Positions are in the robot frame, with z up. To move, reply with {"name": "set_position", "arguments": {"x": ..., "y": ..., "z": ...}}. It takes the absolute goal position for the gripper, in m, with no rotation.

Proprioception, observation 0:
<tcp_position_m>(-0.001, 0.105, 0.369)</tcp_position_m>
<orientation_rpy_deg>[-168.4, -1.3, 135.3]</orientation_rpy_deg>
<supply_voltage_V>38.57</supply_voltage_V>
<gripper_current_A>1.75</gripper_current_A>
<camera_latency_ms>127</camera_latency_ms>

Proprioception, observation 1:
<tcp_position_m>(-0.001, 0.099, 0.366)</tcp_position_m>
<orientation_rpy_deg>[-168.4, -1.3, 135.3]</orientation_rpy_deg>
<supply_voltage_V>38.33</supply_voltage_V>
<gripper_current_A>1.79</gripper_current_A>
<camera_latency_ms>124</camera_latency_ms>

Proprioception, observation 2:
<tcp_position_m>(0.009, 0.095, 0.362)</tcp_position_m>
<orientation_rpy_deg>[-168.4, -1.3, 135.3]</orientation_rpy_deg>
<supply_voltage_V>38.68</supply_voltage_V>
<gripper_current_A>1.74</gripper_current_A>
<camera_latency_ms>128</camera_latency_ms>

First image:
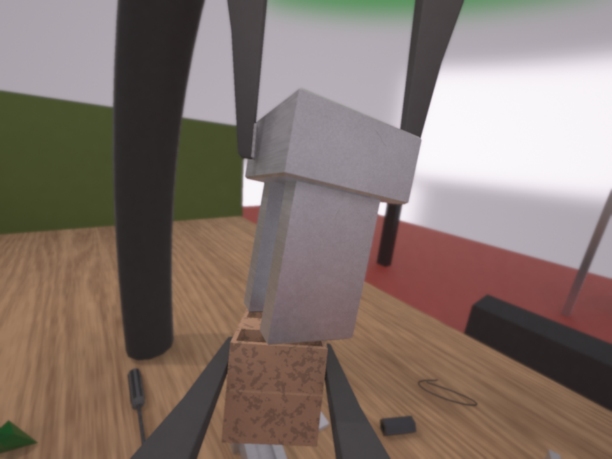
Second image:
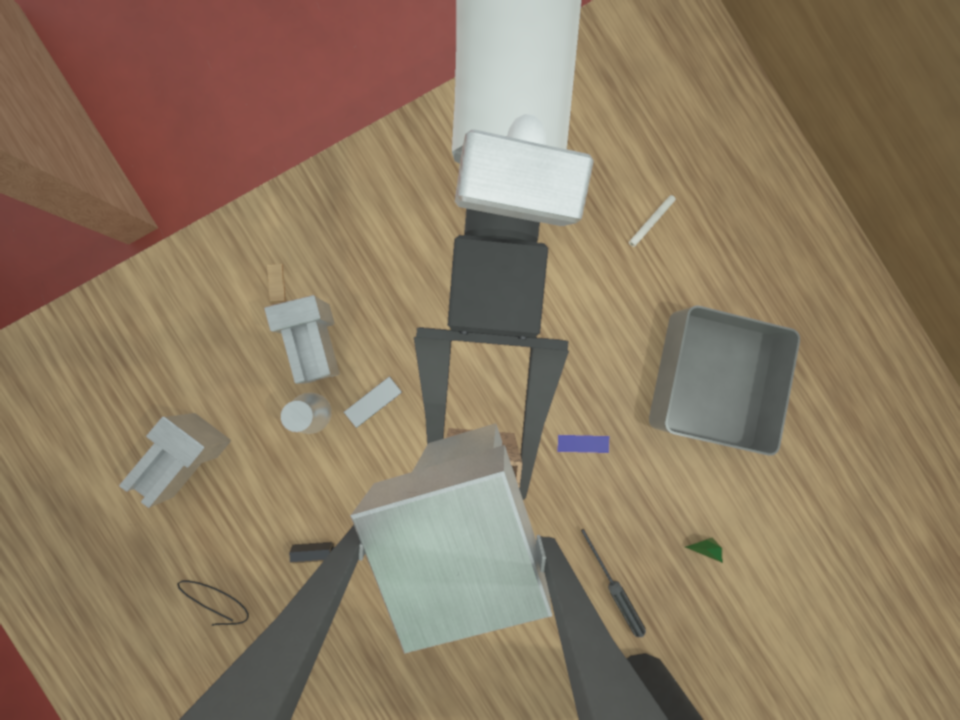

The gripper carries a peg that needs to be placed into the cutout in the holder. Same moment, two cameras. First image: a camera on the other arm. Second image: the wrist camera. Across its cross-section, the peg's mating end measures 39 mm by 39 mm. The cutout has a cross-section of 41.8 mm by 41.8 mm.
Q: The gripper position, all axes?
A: (0.009, 0.095, 0.362)
